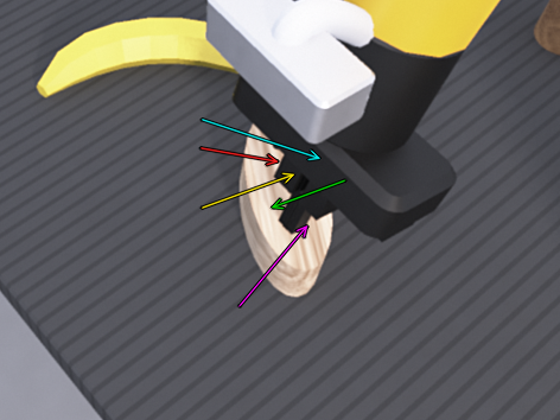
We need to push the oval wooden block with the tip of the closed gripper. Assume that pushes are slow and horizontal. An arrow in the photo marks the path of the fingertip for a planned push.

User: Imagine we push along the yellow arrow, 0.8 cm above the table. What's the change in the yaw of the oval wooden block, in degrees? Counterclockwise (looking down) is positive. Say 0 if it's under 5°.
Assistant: -47
